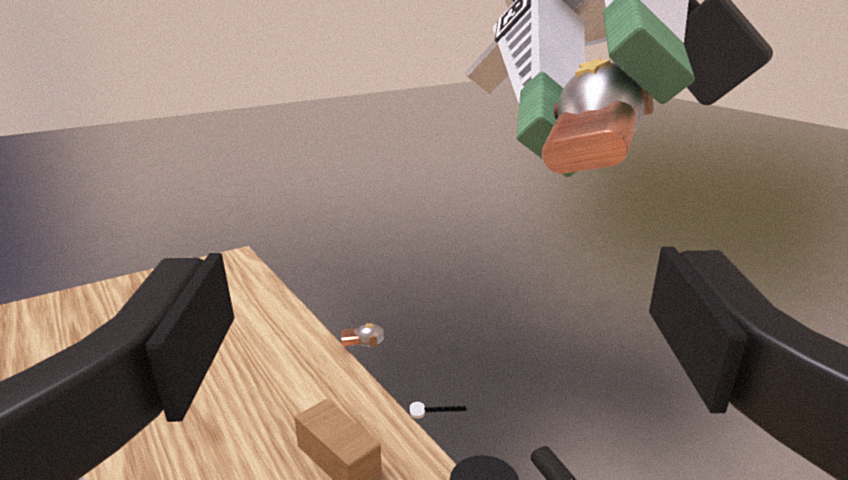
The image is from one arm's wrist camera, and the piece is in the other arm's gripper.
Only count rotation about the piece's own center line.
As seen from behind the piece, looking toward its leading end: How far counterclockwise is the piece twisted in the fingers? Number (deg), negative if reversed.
29
